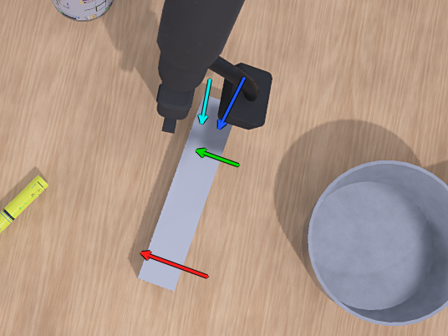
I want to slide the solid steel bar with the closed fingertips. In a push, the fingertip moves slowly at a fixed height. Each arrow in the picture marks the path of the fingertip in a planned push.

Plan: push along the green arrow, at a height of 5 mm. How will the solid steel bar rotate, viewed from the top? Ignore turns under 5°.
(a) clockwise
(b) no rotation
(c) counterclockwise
c
